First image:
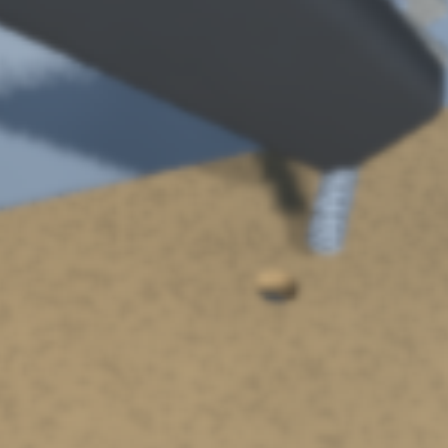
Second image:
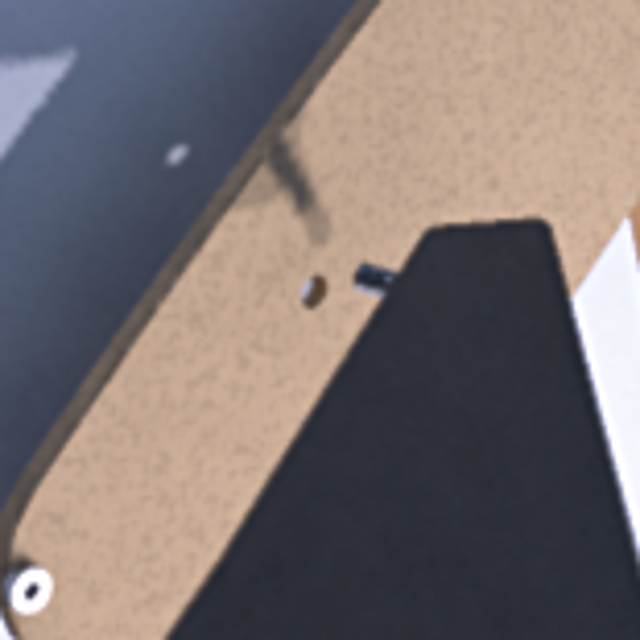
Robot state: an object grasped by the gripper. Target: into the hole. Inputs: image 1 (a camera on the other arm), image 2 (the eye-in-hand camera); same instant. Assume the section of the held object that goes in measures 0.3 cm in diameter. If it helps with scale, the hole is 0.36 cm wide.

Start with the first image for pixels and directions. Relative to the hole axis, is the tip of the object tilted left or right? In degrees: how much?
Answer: right, 1°
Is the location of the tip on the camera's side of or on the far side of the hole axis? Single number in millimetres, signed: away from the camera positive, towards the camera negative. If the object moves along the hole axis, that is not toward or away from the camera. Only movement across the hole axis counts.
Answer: 1.8
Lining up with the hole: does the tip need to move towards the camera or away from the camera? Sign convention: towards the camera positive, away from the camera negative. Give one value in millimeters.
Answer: 1.8
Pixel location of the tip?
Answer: (324, 243)
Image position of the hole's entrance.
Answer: (276, 286)
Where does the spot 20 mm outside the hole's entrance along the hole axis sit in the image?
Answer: (317, 100)
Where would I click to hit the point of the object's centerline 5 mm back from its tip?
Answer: (335, 194)
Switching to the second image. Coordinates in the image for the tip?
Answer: (362, 276)
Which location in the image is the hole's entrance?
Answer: (314, 291)
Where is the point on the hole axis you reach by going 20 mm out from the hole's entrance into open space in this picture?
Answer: (455, 354)
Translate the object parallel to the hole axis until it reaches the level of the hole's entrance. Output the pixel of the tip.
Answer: (335, 264)
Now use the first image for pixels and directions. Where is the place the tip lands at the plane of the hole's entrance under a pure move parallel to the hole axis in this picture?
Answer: (316, 279)
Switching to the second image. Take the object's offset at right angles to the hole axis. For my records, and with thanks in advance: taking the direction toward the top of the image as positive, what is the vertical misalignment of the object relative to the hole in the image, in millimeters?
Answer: +3.3 mm
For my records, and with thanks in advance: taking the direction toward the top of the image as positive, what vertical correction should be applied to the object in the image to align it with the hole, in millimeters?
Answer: -3.3 mm
